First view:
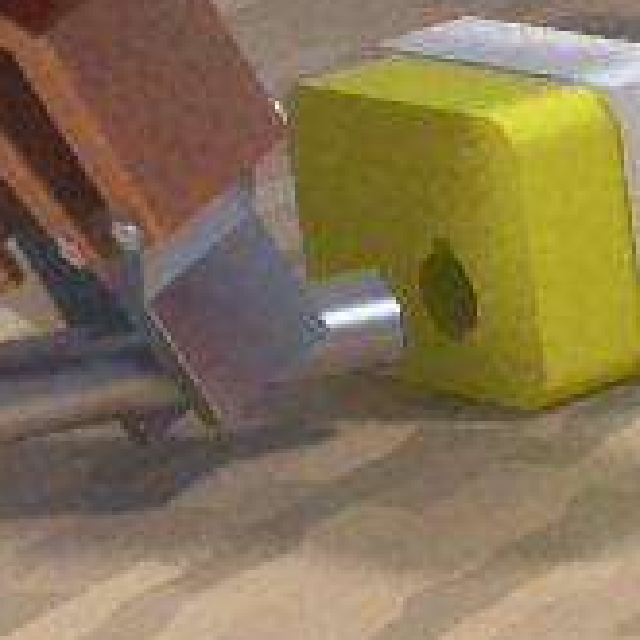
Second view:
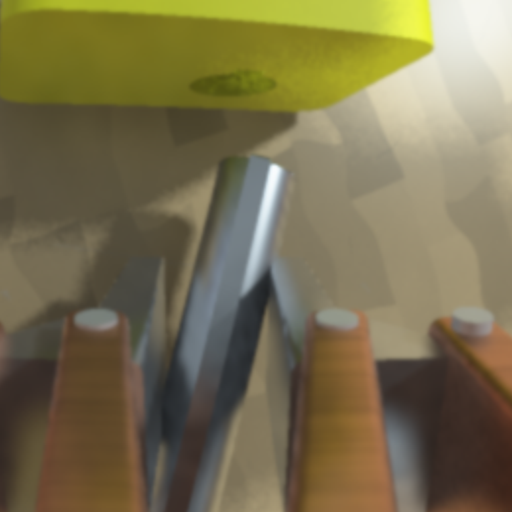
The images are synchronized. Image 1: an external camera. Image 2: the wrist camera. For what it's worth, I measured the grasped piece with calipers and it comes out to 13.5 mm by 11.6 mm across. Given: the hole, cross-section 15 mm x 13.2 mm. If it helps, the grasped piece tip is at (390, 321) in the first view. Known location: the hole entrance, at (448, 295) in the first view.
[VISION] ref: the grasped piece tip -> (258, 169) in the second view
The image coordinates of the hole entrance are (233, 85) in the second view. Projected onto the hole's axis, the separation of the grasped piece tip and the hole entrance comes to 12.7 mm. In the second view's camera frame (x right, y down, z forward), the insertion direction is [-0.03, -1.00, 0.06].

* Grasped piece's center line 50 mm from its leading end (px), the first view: (38, 392)
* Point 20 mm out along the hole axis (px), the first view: (333, 334)
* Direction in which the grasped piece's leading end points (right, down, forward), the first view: [0.88, -0.18, 0.43]
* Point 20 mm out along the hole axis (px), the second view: (237, 218)
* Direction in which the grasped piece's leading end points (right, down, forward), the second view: [0.23, -0.96, 0.17]
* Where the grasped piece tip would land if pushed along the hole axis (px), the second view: (254, 86)
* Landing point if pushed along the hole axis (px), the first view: (463, 296)

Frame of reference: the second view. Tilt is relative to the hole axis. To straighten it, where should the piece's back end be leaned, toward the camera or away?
It should be leaned away from the camera.

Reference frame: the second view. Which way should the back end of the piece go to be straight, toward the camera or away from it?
Away from the camera, by 7°.

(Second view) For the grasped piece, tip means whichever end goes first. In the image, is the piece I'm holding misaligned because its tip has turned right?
Yes

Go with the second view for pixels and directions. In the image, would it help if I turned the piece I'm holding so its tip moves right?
No

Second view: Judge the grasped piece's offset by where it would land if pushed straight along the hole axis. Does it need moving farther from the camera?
No.

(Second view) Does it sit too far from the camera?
Yes.

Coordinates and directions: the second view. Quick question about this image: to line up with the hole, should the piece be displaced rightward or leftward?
It should be displaced leftward.

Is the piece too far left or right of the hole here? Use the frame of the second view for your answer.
right

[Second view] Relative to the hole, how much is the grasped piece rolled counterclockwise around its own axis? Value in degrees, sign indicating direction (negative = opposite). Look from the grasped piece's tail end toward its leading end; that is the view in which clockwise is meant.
17

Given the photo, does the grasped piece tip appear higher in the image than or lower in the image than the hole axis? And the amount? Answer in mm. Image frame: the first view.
Lower, 0.8 mm

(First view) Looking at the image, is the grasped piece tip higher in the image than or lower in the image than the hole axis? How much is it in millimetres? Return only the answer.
Lower, 0.8 mm
